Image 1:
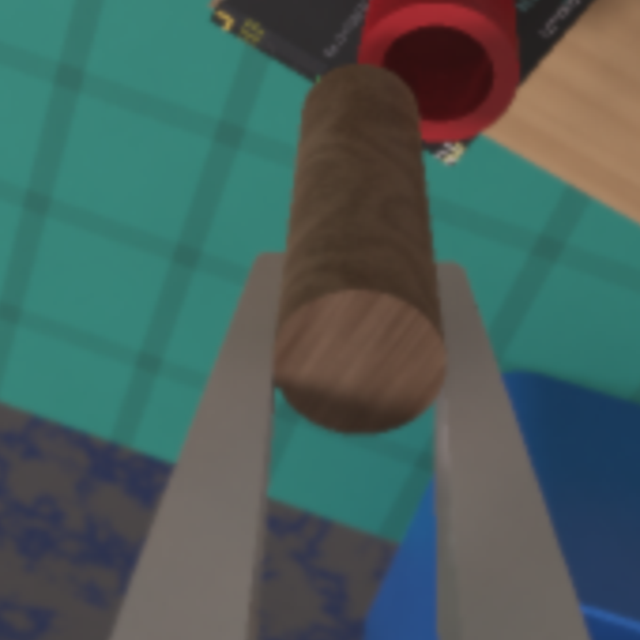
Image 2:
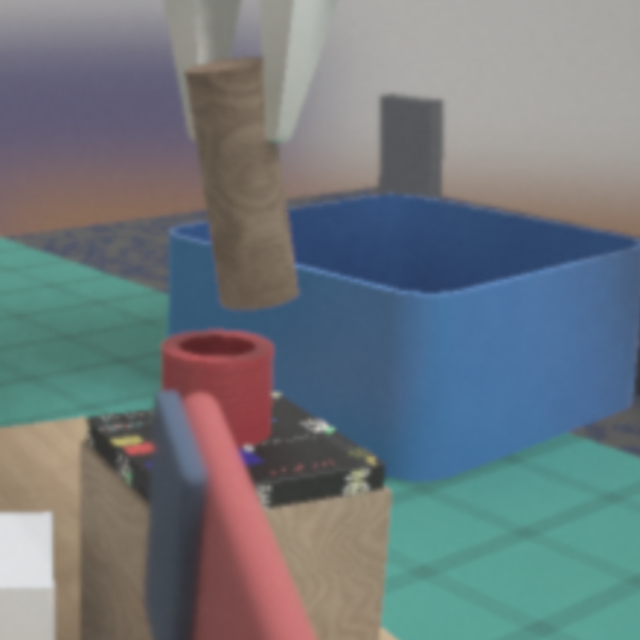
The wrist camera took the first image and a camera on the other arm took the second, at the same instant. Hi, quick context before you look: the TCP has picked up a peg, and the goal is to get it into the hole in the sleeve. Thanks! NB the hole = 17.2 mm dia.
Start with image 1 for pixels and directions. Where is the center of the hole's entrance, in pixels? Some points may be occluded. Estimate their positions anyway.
[437, 74]
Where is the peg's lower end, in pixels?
[360, 117]
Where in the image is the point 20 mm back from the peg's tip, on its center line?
[359, 194]
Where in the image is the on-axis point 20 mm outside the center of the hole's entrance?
[431, 153]
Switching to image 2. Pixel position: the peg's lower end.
[259, 297]
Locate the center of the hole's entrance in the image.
[217, 345]
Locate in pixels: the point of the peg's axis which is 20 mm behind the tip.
[246, 205]
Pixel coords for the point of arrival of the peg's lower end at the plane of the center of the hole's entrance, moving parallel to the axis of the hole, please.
[258, 353]
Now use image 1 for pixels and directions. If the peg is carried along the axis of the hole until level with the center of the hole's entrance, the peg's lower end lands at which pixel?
[368, 71]
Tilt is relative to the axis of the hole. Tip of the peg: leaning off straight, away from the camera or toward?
Away
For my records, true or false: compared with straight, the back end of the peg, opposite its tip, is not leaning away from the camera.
True
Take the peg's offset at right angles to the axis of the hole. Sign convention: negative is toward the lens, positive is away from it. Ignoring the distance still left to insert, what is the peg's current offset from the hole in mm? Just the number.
1
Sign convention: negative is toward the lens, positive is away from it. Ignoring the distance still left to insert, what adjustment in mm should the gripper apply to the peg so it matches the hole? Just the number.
-1
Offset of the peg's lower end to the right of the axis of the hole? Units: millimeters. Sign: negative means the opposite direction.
-10
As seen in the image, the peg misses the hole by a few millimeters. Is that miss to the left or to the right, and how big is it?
To the left, 10 mm
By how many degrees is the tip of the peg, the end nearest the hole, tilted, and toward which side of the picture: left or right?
5.3° to the left
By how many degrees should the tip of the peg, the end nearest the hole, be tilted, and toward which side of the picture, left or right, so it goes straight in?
5.3° to the right
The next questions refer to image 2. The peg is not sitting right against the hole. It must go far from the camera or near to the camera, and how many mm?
Far from the camera, by 5 mm.
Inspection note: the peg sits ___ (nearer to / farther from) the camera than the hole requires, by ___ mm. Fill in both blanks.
Nearer to, 5 mm
